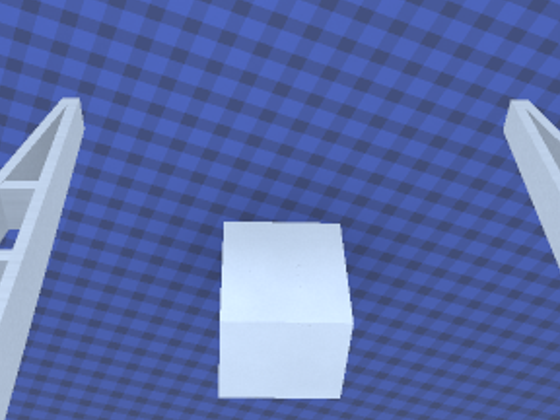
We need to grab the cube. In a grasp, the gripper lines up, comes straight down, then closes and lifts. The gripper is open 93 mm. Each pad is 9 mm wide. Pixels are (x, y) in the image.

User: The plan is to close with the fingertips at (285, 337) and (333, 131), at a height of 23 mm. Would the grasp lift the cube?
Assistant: No.
